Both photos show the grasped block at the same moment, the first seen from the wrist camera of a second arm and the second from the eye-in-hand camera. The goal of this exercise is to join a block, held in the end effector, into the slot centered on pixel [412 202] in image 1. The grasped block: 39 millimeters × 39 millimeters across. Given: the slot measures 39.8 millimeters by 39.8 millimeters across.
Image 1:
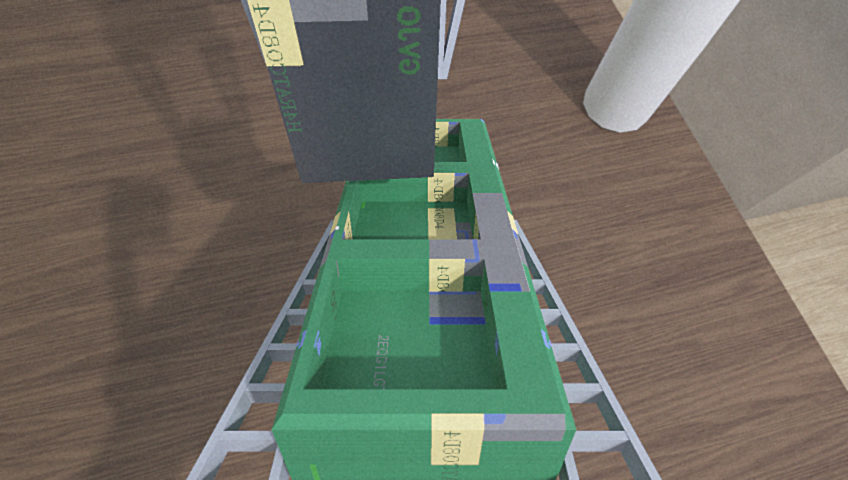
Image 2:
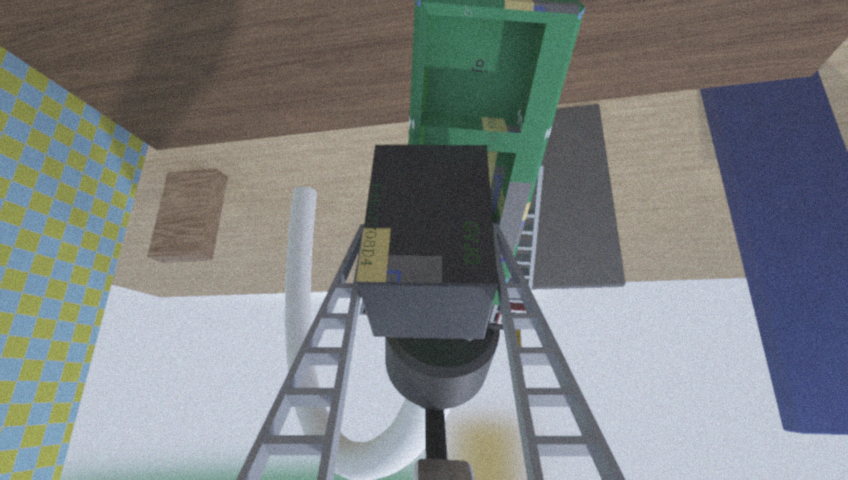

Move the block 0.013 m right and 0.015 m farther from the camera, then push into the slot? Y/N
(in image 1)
No. That move goes the wrong way. Swing the block's tail end 15° farther from the camera, pivoting on its leading end. Turn it 4° clockwise, as seen from its tail end. Shift the block 0.013 m right and 0.015 m closer to the camera. Then guide it straight in.
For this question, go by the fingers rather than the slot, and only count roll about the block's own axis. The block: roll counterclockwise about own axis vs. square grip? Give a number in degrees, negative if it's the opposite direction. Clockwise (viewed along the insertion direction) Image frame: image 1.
0
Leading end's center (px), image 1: x=368, y=139
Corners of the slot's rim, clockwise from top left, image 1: x=358, y=173, x=469, y=173, x=480, y=239, x=341, y=239
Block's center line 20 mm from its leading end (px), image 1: x=362, y=84
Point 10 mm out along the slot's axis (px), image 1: x=412, y=174
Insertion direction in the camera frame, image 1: [0.00, 0.80, 0.60]
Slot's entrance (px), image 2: x=461, y=190
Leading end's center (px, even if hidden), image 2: x=431, y=181
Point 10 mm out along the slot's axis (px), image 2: x=462, y=203
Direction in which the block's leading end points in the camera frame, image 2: [0.03, -0.82, 0.57]
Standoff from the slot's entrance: 0.016 m
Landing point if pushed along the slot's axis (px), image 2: x=431, y=161
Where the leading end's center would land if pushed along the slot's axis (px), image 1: x=372, y=181
